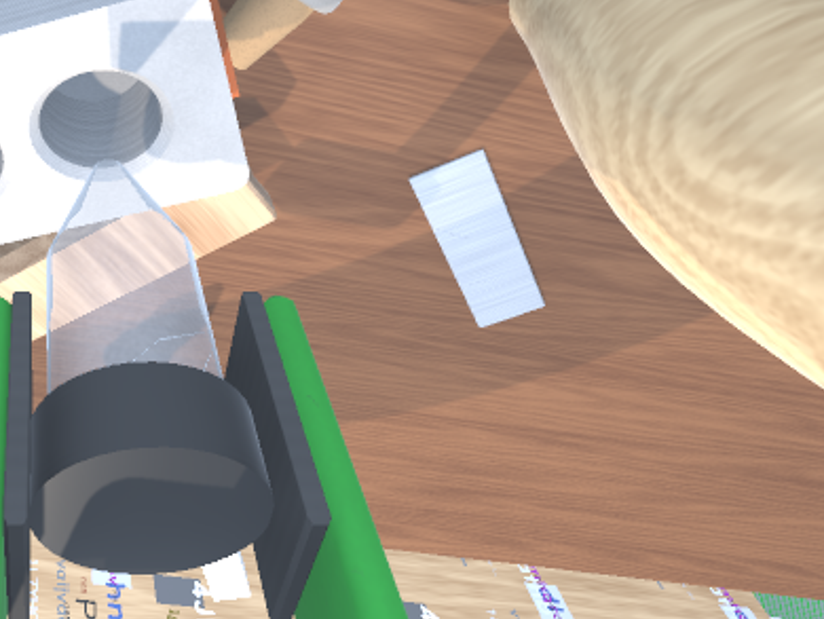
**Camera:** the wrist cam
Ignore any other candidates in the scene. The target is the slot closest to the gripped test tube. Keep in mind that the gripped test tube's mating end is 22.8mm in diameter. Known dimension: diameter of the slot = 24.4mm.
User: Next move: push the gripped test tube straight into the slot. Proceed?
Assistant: Yes. It's lined up and straight, so guide it straight in.

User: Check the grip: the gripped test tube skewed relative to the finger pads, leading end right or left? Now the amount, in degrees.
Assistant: 0°

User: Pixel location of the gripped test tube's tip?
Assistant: (108, 171)

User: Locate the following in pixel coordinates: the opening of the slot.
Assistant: (101, 127)

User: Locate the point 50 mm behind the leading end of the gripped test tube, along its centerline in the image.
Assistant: (144, 465)

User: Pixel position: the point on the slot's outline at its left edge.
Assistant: (39, 134)

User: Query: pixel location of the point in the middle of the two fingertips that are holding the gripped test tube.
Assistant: (130, 346)

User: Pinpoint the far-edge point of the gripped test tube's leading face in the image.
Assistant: (109, 183)

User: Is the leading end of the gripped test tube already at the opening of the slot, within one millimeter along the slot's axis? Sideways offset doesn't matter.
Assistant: No

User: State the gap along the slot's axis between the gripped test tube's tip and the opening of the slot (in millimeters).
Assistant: 12.2 mm

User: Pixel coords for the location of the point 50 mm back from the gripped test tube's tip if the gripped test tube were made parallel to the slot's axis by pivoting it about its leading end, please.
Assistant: (143, 465)

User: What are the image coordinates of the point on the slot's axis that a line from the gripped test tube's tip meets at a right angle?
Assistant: (106, 171)
